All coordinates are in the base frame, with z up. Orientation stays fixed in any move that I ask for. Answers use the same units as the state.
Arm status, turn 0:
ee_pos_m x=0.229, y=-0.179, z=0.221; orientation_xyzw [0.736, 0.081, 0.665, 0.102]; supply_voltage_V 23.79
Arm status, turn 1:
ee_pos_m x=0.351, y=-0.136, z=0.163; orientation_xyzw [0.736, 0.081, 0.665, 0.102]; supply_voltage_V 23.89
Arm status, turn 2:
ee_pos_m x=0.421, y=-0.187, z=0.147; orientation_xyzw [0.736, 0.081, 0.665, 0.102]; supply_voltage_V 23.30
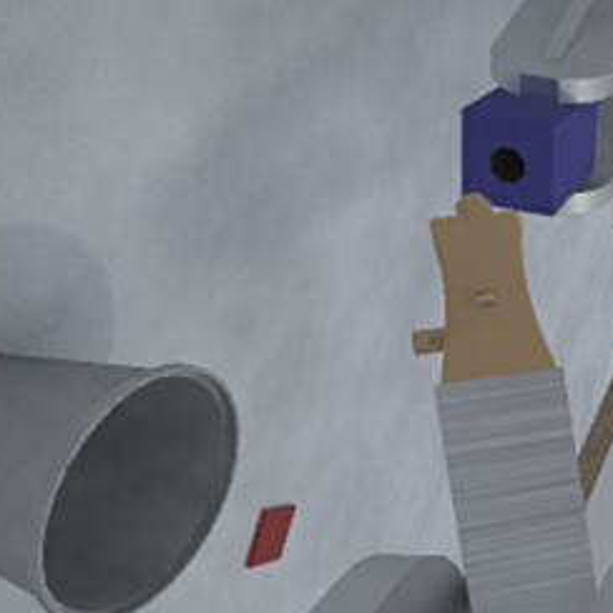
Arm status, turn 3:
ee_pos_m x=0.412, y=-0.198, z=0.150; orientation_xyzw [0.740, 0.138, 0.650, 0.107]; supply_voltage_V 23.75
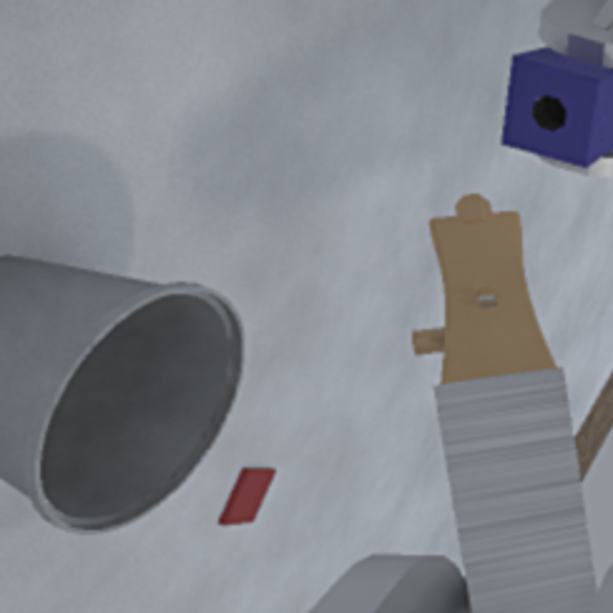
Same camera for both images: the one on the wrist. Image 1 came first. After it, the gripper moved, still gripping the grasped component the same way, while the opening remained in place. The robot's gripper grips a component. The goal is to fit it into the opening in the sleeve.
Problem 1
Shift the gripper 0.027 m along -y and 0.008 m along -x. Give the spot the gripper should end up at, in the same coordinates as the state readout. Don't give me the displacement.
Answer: x=0.404, y=-0.225, z=0.150
